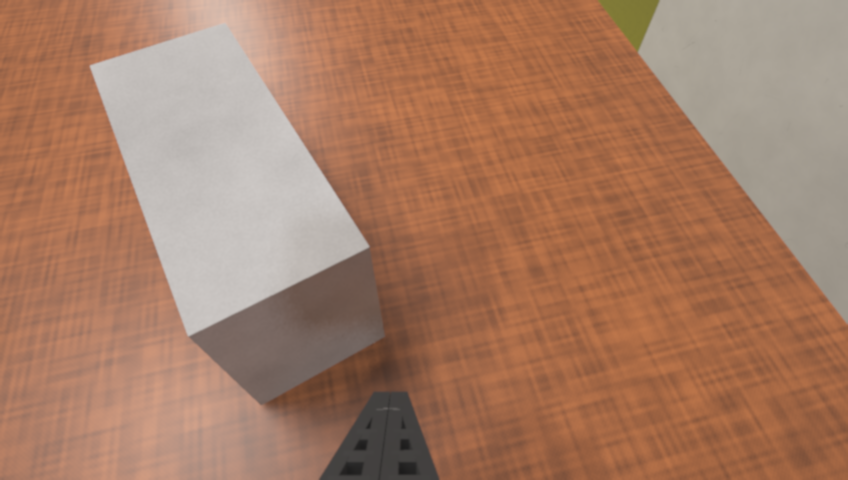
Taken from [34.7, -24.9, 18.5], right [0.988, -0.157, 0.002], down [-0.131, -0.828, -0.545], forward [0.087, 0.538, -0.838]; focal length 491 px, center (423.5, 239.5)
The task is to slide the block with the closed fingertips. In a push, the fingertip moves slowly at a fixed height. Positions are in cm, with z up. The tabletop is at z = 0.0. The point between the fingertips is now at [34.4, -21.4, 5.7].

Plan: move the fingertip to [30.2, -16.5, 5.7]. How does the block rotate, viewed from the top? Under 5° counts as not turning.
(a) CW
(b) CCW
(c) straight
a

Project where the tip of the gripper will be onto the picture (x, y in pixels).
[233, 261]

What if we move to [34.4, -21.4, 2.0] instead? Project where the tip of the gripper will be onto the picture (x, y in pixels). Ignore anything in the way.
[397, 433]

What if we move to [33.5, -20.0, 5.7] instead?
[350, 354]

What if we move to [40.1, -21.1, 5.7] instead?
[599, 356]

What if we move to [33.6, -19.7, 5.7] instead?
[352, 344]
